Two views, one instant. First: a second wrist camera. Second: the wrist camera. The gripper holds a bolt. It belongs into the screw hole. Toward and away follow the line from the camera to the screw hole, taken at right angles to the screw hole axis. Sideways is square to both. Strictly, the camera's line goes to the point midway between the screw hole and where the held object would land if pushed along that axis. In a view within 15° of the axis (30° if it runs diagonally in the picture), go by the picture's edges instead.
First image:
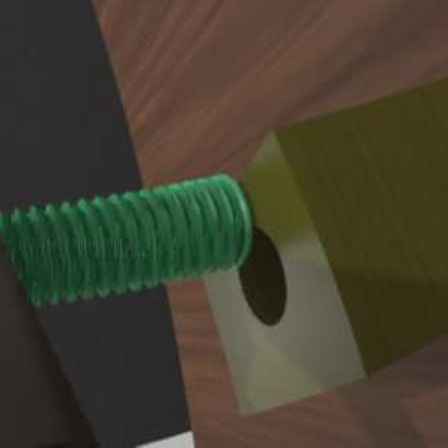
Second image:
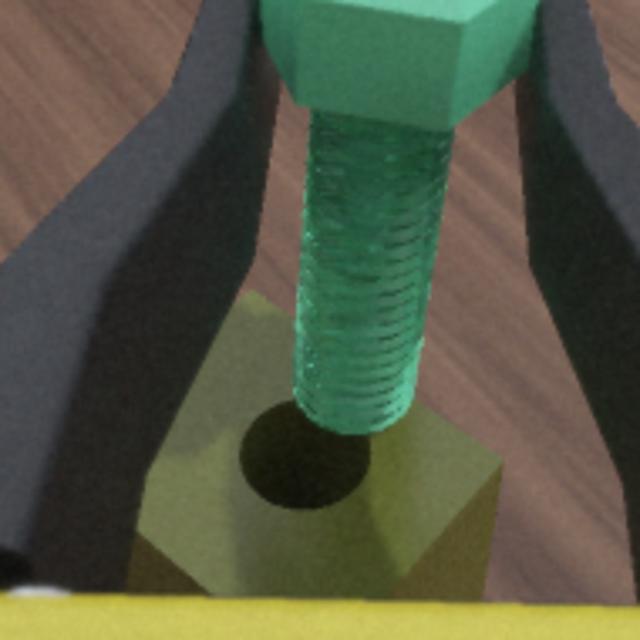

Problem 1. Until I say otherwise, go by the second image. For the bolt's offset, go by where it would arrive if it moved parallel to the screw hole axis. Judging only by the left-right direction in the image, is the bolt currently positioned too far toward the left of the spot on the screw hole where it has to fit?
No
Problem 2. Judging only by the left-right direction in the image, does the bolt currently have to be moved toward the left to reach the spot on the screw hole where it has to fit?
Yes
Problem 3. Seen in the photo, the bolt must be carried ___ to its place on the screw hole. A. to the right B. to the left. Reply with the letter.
B
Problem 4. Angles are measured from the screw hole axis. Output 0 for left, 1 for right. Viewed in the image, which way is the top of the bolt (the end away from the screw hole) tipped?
1
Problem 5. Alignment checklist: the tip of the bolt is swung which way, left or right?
left
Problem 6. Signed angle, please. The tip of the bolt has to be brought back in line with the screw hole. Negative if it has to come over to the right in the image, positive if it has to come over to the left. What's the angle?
-3°
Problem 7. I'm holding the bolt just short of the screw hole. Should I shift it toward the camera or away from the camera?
I should shift it toward the camera.
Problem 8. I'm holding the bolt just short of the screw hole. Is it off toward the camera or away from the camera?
It's off away from the camera.
